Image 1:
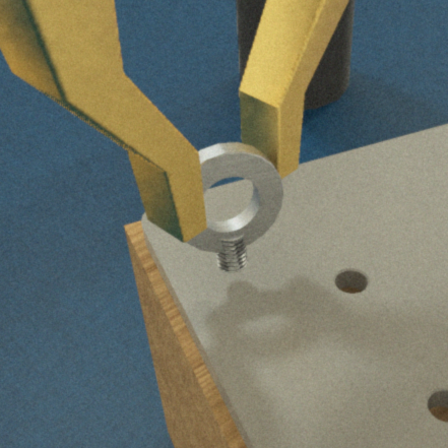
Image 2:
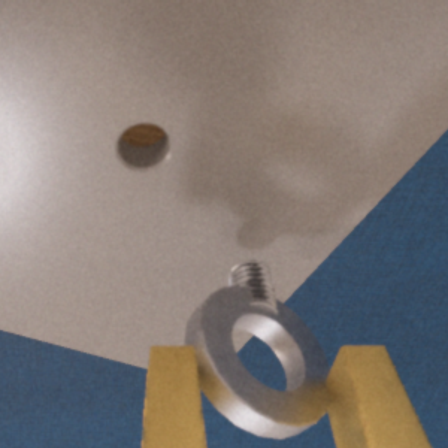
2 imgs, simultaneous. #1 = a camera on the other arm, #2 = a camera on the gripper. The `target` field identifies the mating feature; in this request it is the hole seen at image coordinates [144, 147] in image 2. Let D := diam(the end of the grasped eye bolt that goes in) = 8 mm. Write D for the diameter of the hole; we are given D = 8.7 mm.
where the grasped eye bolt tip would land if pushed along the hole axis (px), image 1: (233, 280)
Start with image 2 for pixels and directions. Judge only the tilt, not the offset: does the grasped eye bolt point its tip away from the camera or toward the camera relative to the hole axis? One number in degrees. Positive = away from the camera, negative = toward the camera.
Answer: -2.6
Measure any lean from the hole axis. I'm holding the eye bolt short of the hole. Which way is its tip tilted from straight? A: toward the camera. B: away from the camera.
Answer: A
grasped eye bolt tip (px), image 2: (249, 273)
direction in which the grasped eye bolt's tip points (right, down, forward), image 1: [0.02, 0.74, 0.68]
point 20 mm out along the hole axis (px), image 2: (150, 229)
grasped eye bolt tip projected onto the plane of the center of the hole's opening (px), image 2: (245, 251)
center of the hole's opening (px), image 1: (351, 280)
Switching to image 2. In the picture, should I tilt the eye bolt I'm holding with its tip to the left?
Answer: Yes
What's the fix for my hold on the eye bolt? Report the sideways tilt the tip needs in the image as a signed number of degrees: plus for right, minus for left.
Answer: -2.7°
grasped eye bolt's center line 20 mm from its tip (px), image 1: (226, 197)
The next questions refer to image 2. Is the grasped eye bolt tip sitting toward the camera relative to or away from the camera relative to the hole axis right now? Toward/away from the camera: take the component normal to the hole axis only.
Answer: away
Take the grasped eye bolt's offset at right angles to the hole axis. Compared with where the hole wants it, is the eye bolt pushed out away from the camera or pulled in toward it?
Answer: Pushed out
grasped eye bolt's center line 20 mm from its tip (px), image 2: (260, 361)
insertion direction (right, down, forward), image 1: [0.01, 0.69, 0.72]
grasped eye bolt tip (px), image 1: (232, 263)
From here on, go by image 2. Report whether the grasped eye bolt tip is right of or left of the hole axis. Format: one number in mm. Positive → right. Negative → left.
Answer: +15
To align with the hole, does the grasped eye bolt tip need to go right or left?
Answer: left
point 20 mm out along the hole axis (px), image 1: (357, 220)
